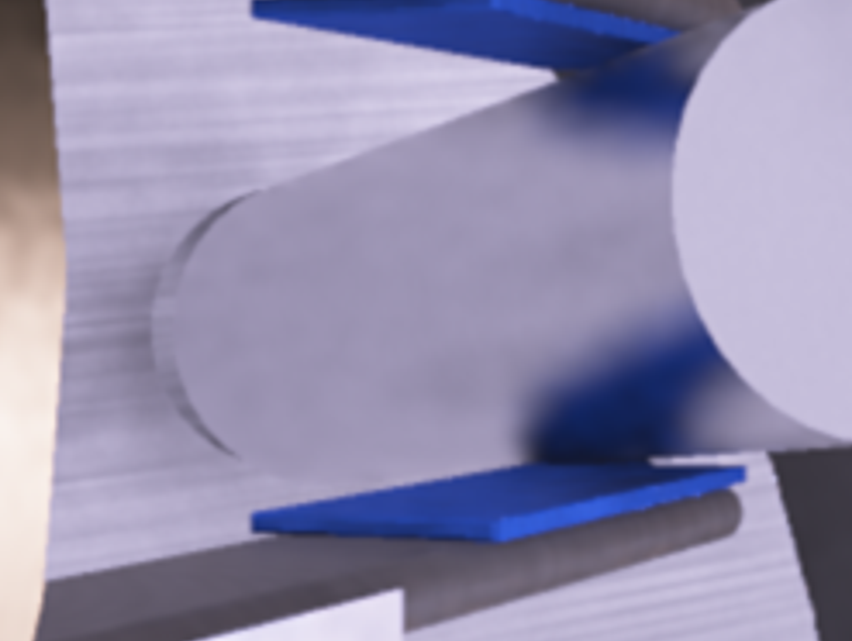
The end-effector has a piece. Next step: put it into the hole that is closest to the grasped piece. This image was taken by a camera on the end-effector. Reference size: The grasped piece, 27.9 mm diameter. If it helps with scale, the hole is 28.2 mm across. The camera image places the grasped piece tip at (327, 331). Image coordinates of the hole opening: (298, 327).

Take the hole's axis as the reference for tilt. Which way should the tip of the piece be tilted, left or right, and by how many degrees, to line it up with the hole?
Right, 6 degrees

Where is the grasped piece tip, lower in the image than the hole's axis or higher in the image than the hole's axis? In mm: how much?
0.2 mm higher

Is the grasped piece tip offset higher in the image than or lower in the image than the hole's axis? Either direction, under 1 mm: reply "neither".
neither

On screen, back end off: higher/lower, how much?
Higher, 6°

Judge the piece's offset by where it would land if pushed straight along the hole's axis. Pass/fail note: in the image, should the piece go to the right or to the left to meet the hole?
To the right

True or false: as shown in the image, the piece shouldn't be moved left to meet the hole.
True

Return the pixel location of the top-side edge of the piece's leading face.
(321, 178)

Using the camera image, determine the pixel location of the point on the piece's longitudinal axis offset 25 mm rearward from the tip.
(442, 305)

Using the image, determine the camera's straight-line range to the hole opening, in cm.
23.9 cm

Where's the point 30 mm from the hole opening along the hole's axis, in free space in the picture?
(389, 334)

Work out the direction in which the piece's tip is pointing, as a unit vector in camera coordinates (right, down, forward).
[-0.59, 0.10, 0.80]

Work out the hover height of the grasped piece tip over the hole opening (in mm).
22.4

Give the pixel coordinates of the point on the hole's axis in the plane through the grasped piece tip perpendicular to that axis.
(364, 332)

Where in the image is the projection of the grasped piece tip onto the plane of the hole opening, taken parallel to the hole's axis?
(263, 325)

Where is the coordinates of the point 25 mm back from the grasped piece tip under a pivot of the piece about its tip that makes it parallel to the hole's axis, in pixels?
(414, 338)

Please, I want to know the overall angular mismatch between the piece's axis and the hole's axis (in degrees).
8
